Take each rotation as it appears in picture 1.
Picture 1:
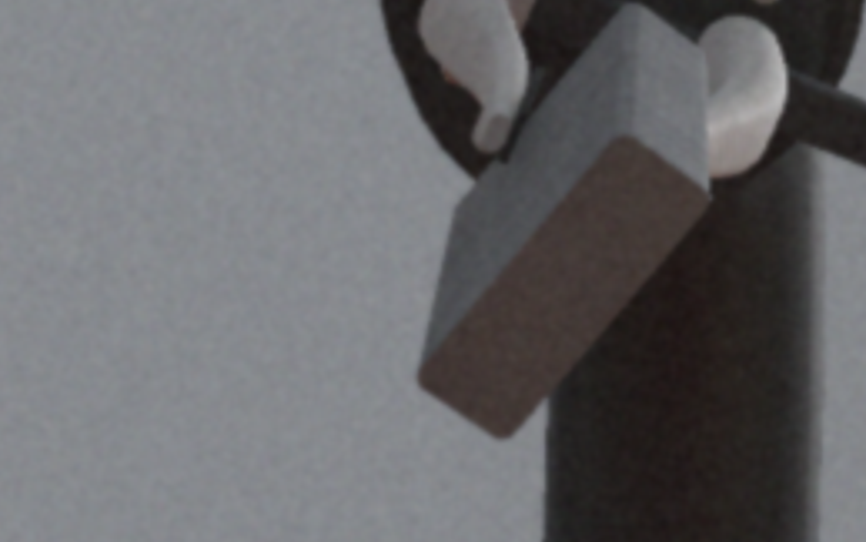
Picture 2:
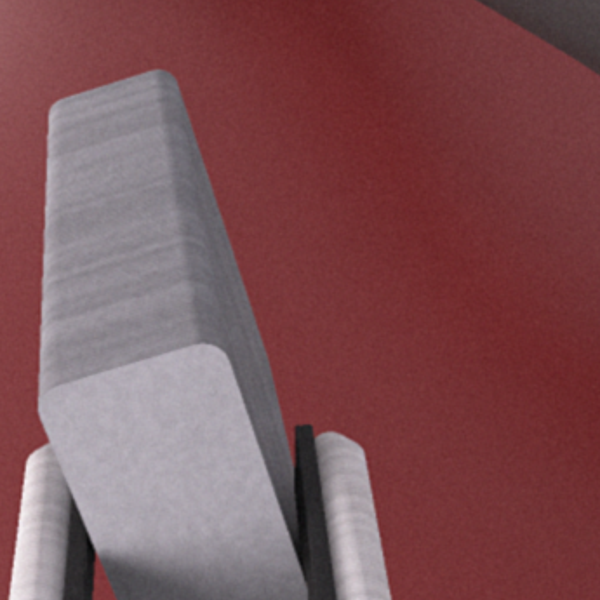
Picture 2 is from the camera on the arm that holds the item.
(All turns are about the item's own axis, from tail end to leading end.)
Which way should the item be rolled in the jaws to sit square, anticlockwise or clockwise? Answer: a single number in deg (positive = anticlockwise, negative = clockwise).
16
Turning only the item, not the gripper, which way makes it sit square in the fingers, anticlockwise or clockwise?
Anticlockwise
